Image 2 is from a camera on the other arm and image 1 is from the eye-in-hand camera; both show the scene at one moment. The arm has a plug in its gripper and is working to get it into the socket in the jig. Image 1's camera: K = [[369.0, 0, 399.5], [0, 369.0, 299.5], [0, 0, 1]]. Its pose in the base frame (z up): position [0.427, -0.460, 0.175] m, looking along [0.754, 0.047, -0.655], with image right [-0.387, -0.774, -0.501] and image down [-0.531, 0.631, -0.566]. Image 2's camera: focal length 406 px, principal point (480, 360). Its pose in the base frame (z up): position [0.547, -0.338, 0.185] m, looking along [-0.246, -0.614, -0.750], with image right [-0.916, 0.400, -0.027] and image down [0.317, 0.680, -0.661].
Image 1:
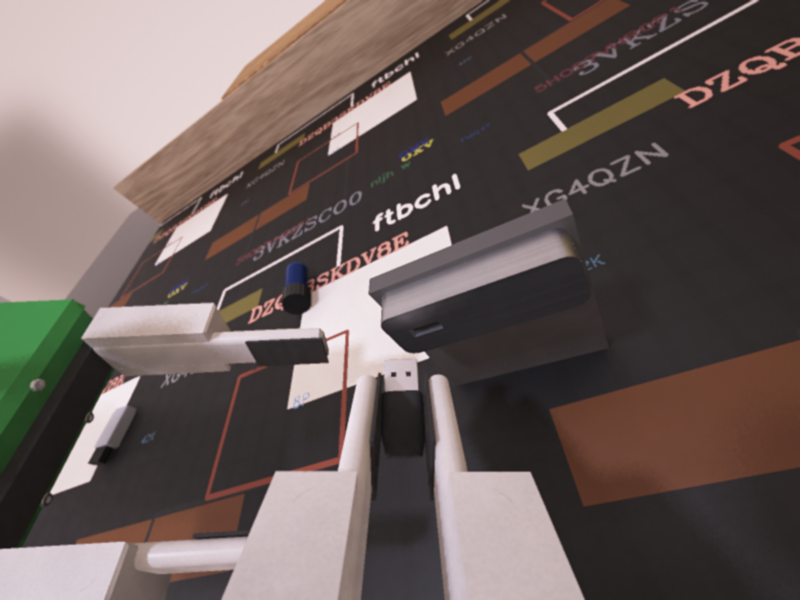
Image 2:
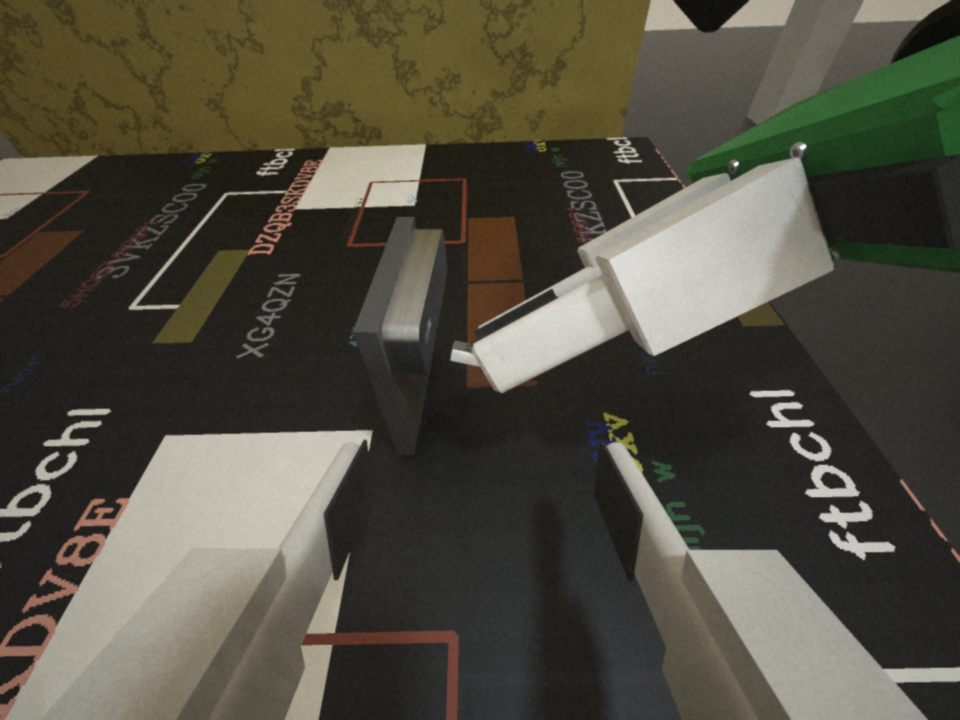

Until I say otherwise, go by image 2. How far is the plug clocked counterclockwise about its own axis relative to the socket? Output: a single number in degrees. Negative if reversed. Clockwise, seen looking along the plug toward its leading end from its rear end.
-30
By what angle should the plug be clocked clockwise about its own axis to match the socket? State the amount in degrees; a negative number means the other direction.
-30
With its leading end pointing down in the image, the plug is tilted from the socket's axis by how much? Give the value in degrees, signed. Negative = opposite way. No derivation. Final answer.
-11
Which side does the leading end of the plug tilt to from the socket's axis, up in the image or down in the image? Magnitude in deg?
11 degrees up
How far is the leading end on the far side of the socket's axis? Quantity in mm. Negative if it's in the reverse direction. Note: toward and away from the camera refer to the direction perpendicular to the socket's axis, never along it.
-7.8
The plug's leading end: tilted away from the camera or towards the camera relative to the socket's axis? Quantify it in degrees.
6 degrees towards
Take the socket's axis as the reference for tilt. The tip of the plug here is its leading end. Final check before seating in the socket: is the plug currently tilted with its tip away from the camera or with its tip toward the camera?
It is tilted with its tip 6° toward the camera.
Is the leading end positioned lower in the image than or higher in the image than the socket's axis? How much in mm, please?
7.4 mm lower
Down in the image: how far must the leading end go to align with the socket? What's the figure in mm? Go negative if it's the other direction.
-7.4
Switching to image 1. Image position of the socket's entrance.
(425, 329)
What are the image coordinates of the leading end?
(400, 361)
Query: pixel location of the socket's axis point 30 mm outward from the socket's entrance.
(429, 404)
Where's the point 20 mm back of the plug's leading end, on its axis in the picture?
(402, 416)
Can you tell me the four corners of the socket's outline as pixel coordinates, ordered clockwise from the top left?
(408, 330), (438, 321), (443, 328), (414, 337)
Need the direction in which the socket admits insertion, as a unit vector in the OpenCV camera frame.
[0.01, -0.76, 0.65]
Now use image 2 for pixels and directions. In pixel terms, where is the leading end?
(452, 350)
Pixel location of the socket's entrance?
(428, 330)
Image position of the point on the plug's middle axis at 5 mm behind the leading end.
(465, 352)
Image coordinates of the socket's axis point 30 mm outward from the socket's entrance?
(503, 332)
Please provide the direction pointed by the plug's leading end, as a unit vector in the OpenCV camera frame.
[-0.98, -0.21, -0.05]
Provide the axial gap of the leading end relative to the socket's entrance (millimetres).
11.0
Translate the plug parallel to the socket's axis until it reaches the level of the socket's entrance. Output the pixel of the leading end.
(423, 349)
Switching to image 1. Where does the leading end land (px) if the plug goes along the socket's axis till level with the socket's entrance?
(400, 336)
